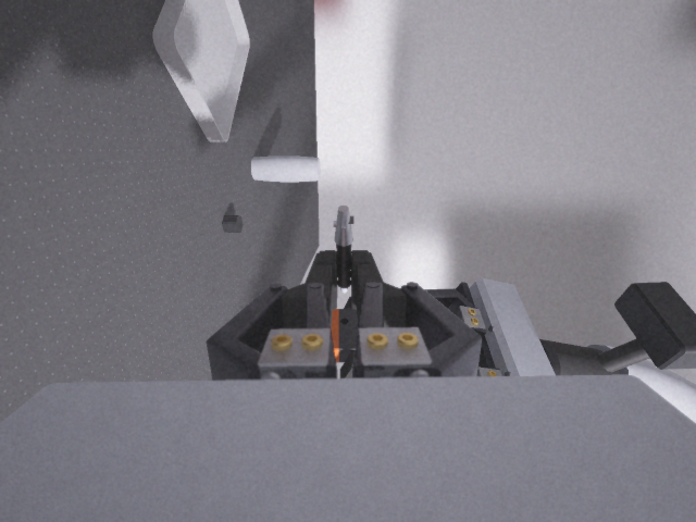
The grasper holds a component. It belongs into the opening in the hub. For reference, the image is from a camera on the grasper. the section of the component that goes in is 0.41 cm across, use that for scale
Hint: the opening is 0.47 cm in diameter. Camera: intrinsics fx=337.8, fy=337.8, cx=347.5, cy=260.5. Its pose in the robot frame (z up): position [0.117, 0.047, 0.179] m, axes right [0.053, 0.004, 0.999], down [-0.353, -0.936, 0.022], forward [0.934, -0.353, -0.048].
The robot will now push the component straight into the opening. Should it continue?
Yes. It's lined up and straight, so guide it straight in.

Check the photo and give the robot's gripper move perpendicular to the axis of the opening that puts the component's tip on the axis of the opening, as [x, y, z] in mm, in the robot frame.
[0.1, 0.0, -0.1]

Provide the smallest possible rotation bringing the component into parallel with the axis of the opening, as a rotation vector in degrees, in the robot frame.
[0, 0, 0]
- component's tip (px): (344, 291)
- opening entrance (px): (344, 321)
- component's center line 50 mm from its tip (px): (343, 221)
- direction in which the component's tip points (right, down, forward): [0.00, 0.69, 0.72]
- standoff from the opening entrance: 28.9 mm
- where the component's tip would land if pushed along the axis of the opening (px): (344, 321)
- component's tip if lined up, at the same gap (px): (344, 291)
